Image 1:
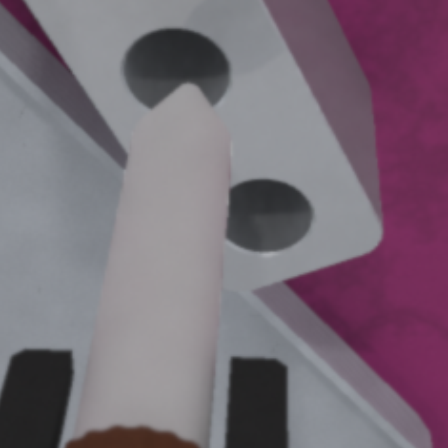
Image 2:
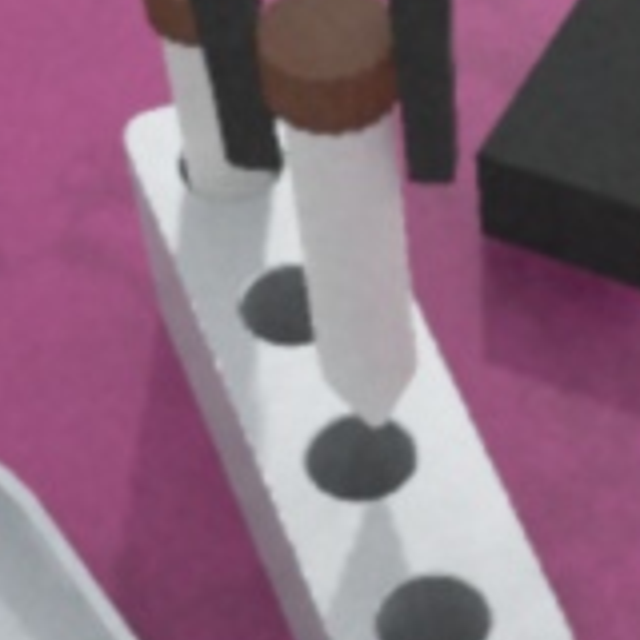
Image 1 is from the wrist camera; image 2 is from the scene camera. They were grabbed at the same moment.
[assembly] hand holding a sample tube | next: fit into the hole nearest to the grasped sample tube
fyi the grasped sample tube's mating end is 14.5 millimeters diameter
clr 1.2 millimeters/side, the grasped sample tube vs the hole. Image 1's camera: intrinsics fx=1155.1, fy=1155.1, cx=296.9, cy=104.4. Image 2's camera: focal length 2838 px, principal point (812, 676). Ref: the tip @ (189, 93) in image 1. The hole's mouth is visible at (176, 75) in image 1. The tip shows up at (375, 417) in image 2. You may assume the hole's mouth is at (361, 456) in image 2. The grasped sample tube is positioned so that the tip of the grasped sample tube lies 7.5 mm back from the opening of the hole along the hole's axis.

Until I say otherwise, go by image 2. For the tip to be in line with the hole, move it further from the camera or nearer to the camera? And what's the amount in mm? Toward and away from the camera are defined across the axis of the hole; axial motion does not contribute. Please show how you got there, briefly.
Image 2: tip at (375, 417), hole at (361, 456)
Image 1: tip at (189, 93), hole at (176, 75)
Let g be the gap along the axis, d the offset away from image 2's camera, and s the offset to the right in image 2
s ≈ 3.0 mm
In image 2 it looks 5.6 mm out along the axis: 0.61 g + 0.79 d = 5.6
In image 1 it looks 2.4 mm out along the axis: 0.57 g - 0.77 d - 0.3 s = 2.4
Solving: g = 7.5 mm, d = 1.3 mm
Answer: 1.3 mm nearer
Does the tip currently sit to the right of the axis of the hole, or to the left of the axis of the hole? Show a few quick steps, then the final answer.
Tip at (375, 417), hole at (361, 456)
Gap along the axis ≈ 7.5 mm
Pushed straight in, it lands at (379, 447)
Its miss has a component of 19.4 px to the right
Scale that way ≈ 6.59 px/mm
Offset = 19.4 / 6.59 = 2.9 mm
Answer: Right
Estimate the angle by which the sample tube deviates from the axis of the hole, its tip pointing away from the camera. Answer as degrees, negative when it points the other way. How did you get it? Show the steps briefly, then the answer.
Tip at (375, 417)
50 mm back along its center line: (346, 191)
If it were straight, that would be at (346, 191)
The difference has a component of 0.0 px further from the camera
At about 5.42 px/mm, that's 0.0 / 5.42 = 0.0 mm
Its rear end leans asin(0.0 / 50) = 0° that way
Answer: 0
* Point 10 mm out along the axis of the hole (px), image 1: (171, 112)
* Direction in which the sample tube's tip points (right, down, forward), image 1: [0.00, -0.58, 0.81]
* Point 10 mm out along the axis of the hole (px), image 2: (355, 415)
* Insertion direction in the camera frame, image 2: [-0.05, 0.54, 0.84]
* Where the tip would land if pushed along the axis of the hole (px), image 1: (192, 65)
